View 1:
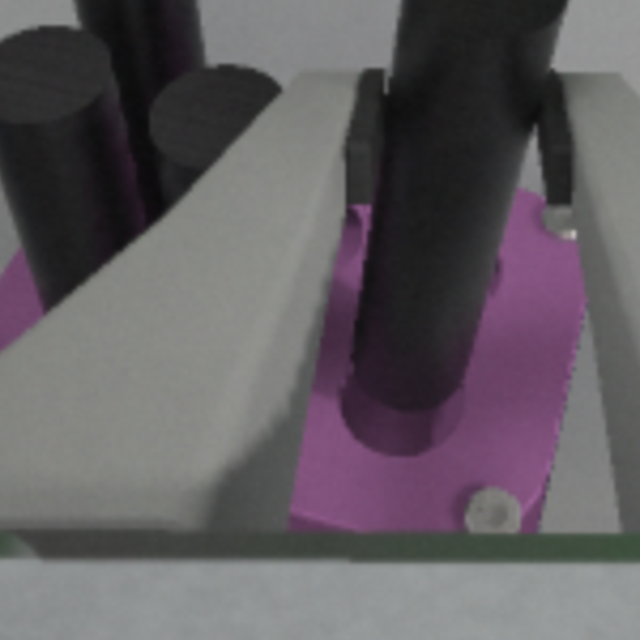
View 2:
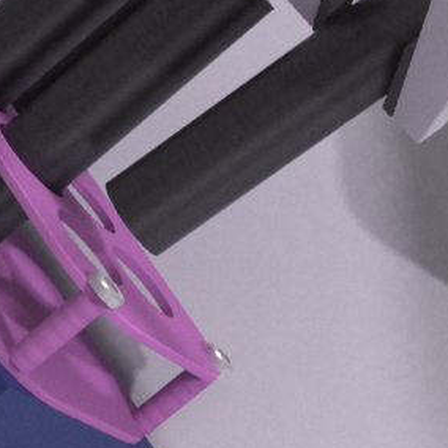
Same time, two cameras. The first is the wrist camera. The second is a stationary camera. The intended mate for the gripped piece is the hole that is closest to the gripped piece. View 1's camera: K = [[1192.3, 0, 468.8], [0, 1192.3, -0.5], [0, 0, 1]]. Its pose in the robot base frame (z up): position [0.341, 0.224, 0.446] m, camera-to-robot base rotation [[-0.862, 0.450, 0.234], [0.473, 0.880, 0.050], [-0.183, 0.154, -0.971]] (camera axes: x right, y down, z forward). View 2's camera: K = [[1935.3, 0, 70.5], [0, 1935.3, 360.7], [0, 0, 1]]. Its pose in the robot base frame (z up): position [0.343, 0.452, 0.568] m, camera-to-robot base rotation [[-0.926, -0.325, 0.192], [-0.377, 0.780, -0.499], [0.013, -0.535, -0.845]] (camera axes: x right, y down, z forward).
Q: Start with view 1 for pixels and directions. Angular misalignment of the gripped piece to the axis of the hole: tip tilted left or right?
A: Left

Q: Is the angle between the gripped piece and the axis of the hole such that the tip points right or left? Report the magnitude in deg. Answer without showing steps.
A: 5° left

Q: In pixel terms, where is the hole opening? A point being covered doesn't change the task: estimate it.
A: (402, 396)

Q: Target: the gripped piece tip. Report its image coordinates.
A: (409, 356)

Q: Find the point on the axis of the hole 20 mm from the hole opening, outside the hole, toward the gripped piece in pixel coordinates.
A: (404, 311)

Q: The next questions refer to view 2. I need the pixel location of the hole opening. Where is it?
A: (90, 247)

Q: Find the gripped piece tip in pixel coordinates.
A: (132, 219)

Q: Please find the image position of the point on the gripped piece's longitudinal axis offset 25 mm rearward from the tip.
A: (254, 132)

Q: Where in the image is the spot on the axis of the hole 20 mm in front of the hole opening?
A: (181, 170)

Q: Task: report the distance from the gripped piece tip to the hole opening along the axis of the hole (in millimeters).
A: 8

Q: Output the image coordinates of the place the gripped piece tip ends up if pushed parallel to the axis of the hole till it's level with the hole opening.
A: (94, 251)

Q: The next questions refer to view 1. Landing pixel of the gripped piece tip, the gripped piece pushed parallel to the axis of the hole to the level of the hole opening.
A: (408, 390)
